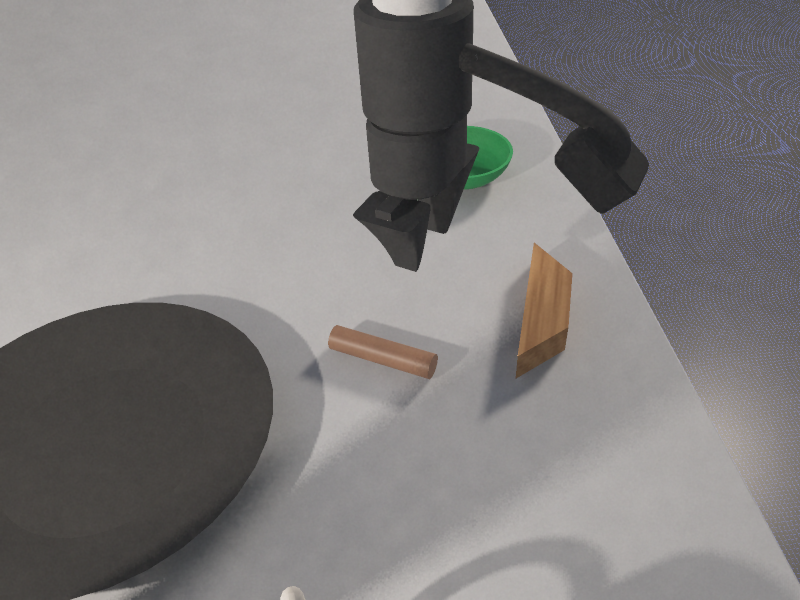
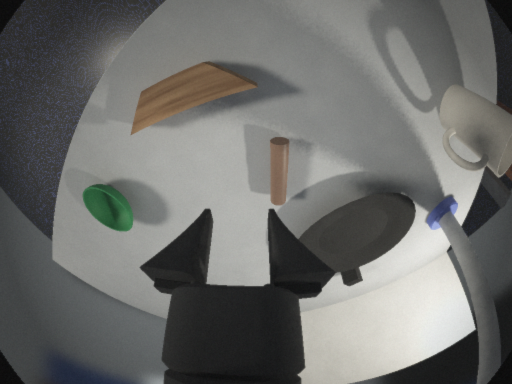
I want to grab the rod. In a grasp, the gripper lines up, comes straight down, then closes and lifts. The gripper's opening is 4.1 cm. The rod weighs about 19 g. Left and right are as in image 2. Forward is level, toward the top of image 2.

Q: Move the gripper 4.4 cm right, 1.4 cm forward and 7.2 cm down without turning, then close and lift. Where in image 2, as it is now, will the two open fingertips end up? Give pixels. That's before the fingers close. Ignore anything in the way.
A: (267, 149) and (307, 150)

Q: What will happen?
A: It's held firmly, and lifts cleanly.
